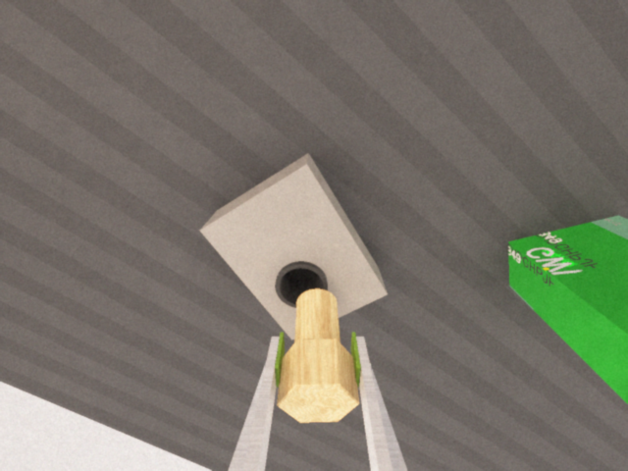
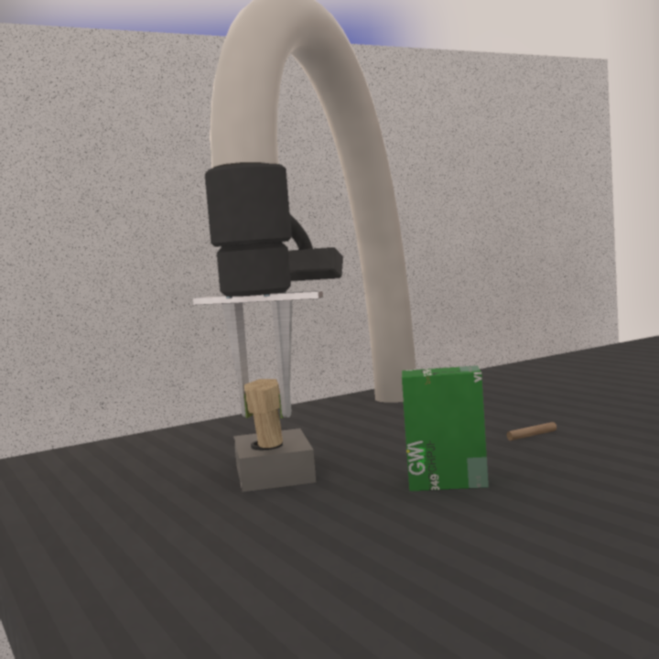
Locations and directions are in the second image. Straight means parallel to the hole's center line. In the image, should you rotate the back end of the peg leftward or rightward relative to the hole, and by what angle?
Rightward, 4°
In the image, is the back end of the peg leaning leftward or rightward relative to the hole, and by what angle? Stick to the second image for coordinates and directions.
Leftward, 4°
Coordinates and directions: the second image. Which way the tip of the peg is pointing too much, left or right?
It points too much to the right.
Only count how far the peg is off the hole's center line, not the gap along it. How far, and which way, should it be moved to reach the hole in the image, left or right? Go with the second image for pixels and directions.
3 mm left
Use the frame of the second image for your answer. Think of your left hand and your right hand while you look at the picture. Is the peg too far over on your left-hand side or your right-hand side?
It's too far over on the right-hand side.
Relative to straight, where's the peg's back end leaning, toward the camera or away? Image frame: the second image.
It's leaning toward the camera.
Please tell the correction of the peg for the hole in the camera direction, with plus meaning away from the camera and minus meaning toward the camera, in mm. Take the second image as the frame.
+11 mm
